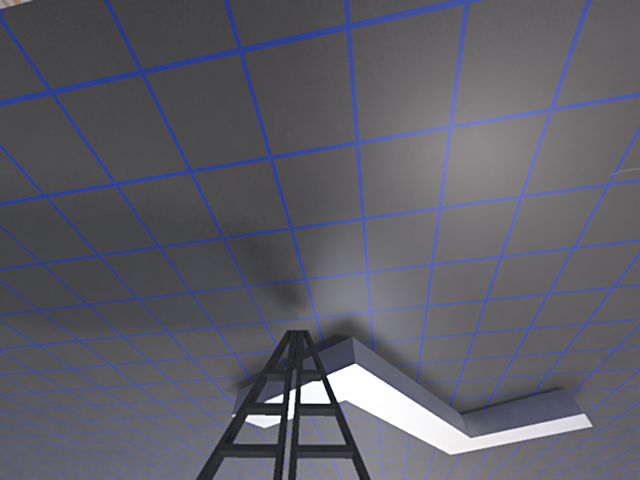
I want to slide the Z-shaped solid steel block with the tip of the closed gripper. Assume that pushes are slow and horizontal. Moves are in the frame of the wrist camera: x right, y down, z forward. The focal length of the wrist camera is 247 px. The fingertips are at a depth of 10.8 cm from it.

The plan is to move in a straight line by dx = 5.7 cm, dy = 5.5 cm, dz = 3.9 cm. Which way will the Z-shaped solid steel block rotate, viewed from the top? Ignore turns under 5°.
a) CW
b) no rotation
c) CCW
b

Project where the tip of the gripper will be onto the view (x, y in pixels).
(399, 400)

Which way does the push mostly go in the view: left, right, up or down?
right

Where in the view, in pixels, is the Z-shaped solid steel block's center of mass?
(412, 408)

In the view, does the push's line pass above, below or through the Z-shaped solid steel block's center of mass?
Through it
